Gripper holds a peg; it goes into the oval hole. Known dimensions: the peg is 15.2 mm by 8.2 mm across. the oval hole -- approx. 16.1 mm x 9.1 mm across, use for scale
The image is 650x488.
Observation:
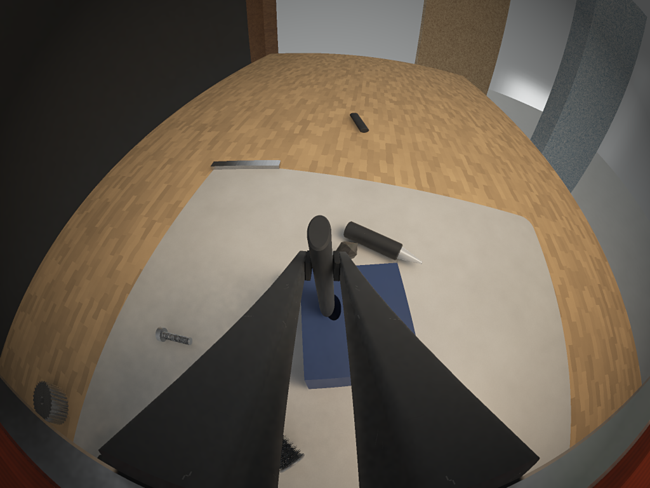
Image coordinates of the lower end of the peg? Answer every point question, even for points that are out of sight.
(327, 304)
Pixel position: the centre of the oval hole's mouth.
(332, 306)
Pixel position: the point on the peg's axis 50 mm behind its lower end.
(321, 254)
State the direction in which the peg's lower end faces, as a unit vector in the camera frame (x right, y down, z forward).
[0.05, 0.58, 0.81]
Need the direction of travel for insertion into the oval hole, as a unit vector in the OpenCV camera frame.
[-0.02, 0.62, 0.79]
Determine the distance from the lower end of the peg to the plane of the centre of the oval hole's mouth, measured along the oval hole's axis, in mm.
1 mm
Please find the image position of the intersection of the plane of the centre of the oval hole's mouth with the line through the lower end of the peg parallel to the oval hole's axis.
(326, 304)
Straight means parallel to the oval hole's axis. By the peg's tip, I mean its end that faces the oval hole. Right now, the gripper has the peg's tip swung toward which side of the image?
Right
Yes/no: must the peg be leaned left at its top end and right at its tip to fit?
no
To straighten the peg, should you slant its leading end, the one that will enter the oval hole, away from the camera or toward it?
toward
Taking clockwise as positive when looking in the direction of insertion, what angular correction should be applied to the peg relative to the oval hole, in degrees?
-5°
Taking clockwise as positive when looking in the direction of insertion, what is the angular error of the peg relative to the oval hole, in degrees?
5°
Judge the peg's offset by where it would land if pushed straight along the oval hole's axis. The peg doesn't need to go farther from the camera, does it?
No, it doesn't.
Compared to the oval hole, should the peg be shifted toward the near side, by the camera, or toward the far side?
Toward the near side, 1 mm.
